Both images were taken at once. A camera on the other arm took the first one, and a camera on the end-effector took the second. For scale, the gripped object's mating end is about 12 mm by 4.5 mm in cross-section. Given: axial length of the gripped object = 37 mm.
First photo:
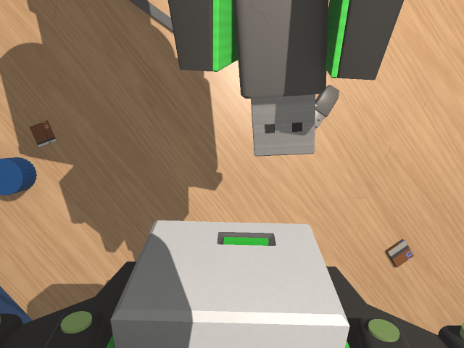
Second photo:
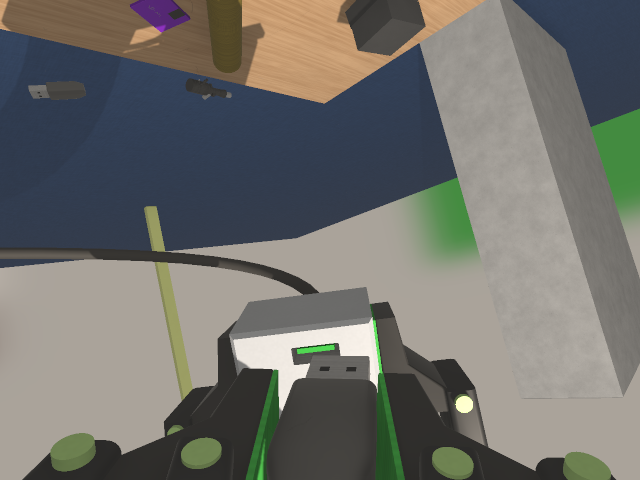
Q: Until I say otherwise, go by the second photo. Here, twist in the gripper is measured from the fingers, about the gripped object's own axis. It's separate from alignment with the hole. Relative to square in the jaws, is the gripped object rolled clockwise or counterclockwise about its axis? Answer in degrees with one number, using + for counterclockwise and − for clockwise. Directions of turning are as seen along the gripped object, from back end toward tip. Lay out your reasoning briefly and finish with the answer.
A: Across its tip, its midline runs from (313, 364) to (370, 365)
Square in the fingers, that would run from (313, 362) to (370, 367)
So it's rolled about 5° counterclockwise
Final answer: 5

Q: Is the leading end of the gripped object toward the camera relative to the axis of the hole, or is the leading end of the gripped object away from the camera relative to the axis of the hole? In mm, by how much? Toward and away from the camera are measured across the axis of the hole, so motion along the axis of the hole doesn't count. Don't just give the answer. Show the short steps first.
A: The second photo: tip at (341, 364), hole at (316, 354)
The first photo: tip at (283, 151), hole at (246, 238)
Let g be the gap along the axis, d the offset away from the second photo's camera, and s the offset to the right in the second photo
s ≈ 6.0 mm
In the second photo it looks 1.6 mm out along the axis: 0.44 g + 0.9 d - 0.05 s = 1.6
In the first photo it looks 18.0 mm out along the axis: 0.83 g - 0.55 d - 0.08 s = 18.0
Solving: g = 17.9 mm, d = -6.6 mm
Final answer: Toward, 6.6 mm

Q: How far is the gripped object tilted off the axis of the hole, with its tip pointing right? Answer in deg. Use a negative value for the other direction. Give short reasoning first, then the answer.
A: Tip at (341, 364)
30 mm back along its center line: (320, 468)
If it were straight, that would be at (341, 464)
The difference has a component of 21.0 px left
At about 6.91 px/mm, that's 21.0 / 6.91 = 3.0 mm
Its back end leans asin(3.0 / 30) = 6° that way, so its tip points right
Final answer: 6

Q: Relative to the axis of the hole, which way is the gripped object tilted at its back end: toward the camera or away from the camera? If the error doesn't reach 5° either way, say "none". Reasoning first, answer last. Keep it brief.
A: Tip at (341, 364)
30 mm back along its center line: (320, 468)
If it were straight, that would be at (341, 464)
The difference has a component of 6.5 px away from the camera
At about 6.05 px/mm, that's 6.5 / 6.05 = 1.1 mm
Its back end leans asin(1.1 / 30) = 2° that way, so its tip points toward the camera
Final answer: none

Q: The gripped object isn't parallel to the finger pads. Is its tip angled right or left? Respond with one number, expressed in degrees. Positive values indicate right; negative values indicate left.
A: 7

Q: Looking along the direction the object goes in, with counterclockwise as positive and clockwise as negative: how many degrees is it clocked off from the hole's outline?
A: -5°
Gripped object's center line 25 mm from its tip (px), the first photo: (280, 17)
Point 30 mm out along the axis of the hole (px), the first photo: (252, 95)
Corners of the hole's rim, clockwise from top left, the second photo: (290, 348), (338, 342), (341, 359), (293, 365)
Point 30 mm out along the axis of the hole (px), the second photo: (307, 426)
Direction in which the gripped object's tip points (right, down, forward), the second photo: [0.15, -0.23, 0.96]
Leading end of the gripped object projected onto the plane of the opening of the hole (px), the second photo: (341, 330)
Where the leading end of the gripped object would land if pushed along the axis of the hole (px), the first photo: (277, 225)

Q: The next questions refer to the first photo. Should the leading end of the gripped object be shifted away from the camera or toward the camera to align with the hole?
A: Toward

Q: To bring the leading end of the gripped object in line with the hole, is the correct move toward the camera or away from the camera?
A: Toward
